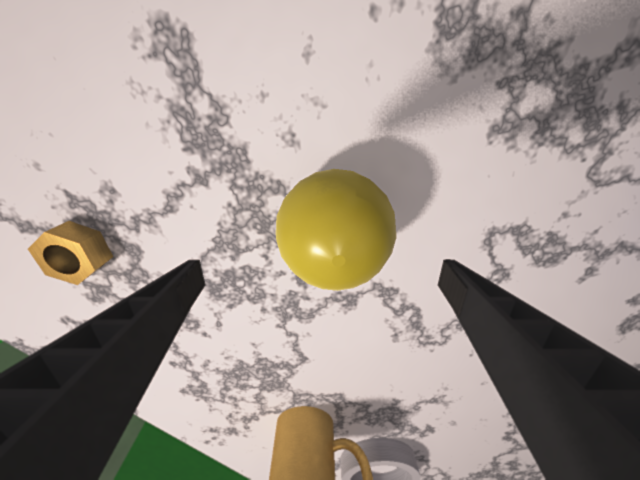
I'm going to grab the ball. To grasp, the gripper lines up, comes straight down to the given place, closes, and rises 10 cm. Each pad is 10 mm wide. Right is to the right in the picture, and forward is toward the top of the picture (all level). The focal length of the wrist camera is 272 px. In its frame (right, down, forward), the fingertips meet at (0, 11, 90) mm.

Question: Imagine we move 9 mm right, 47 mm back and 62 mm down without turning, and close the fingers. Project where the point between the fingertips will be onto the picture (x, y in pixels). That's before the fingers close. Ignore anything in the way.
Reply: (335, 280)

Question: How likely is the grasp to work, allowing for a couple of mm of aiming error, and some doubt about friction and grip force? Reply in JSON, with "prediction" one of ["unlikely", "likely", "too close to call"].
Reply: {"prediction": "unlikely"}

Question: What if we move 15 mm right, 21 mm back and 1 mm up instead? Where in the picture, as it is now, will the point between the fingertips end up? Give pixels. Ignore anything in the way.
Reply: (362, 321)

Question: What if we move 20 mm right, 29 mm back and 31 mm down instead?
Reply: (362, 287)

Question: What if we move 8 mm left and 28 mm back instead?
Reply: (300, 334)

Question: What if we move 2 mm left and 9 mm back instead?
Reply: (316, 293)

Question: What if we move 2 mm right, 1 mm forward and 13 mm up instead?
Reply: (328, 295)

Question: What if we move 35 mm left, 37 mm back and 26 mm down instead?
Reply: (247, 306)

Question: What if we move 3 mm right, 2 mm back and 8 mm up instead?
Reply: (330, 292)

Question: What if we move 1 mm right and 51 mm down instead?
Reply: (322, 215)
